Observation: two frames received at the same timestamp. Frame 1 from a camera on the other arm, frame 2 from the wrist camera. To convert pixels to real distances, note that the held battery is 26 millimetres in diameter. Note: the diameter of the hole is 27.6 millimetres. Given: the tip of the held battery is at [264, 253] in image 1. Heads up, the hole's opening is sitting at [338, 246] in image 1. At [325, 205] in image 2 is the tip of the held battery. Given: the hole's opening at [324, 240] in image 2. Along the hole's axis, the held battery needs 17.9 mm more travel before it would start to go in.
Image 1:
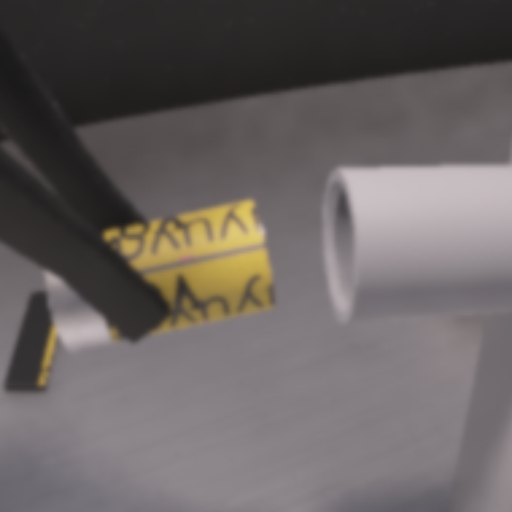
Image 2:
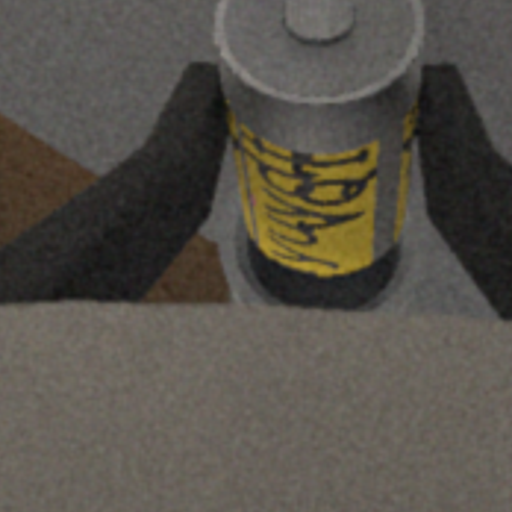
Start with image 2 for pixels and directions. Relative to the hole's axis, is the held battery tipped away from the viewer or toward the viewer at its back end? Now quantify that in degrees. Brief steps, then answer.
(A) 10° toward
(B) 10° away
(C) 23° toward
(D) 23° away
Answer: Tip at [325, 205]
50 mm back along its center line: [319, 18]
If it were straight, that would be at [326, 78]
The difference has a component of 62.6 px away from the viewer
At about 7.21 px/mm, that's 62.6 / 7.21 = 8.7 mm
Its back end leans asin(8.7 / 50) = 10° that way, so its tip points toward the viewer
Answer: B

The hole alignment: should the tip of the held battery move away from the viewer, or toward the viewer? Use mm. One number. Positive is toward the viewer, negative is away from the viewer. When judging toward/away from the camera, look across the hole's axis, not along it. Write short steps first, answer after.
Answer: Image 2: tip at [325, 205], hole at [324, 240]
Image 1: tip at [264, 253], hole at [338, 246]
Let g be the gap along the axis, d the offset away from image 2's camera, and s the offset to the right in image 2
s ≈ 0.1 mm
In image 2 it looks 5.8 mm out along the axis: 0.27 g + 0.96 d = 5.8
In image 1 it looks 17.6 mm out along the axis: 0.98 g + 0.1 d + 0.19 s = 17.6
Solving: g = 17.8 mm, d = 1.0 mm
Answer: 1.0

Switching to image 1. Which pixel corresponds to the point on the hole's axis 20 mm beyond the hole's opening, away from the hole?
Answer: [255, 250]

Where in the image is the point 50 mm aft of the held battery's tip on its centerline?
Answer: [58, 298]

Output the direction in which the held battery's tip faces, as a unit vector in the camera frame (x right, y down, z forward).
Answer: [0.98, -0.21, 0.06]

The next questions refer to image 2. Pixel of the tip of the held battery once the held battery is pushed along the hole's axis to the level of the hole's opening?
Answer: [324, 234]

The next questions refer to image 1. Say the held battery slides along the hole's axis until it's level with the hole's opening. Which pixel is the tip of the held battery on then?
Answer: [338, 250]
